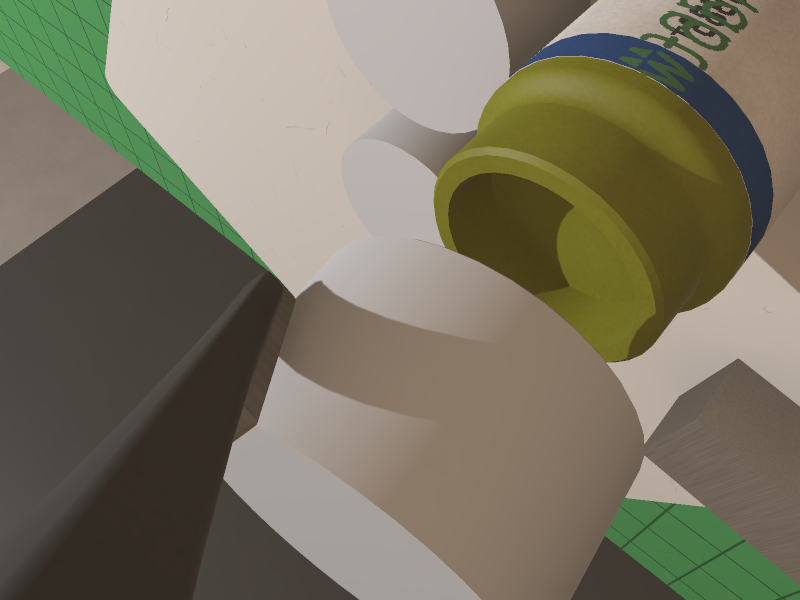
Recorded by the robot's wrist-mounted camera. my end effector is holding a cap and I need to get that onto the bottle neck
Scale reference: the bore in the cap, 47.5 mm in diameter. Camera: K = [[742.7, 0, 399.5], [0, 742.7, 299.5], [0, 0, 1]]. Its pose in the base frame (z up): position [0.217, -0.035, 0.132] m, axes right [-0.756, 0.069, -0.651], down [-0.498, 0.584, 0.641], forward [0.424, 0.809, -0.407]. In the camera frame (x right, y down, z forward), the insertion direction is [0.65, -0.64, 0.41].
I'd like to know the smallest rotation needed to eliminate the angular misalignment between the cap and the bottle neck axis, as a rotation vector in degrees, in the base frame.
[-1, 6, 0]

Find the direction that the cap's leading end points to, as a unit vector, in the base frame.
[0.11, 0.02, -0.99]

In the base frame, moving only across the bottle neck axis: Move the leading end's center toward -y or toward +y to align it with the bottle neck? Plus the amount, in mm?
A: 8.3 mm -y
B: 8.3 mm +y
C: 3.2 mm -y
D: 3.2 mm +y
B

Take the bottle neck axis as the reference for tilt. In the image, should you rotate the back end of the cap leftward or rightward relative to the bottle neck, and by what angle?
Leftward, 5.3°

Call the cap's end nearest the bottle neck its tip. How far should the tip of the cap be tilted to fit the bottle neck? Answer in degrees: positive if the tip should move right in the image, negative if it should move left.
+5.3°

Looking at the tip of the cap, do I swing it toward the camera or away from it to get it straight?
Toward

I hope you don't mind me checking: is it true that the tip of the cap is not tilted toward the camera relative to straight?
Yes

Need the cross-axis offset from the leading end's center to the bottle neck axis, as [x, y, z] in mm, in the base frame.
[7.3, 8.3, 0.0]

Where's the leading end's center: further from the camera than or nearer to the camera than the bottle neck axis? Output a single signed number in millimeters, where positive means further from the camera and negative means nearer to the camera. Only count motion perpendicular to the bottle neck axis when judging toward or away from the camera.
-10.3

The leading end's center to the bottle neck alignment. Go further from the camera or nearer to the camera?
Further
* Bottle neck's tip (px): (535, 265)
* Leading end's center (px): (471, 373)
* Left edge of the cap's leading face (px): (330, 264)
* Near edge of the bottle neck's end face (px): (591, 201)
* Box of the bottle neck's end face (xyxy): [434, 155, 655, 362]
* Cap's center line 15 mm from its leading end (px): (411, 456)
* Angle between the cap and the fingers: 53.5 deg
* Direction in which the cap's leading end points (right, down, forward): [0.57, -0.68, 0.46]
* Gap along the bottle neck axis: 27.3 mm
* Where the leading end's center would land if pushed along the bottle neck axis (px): (578, 254)
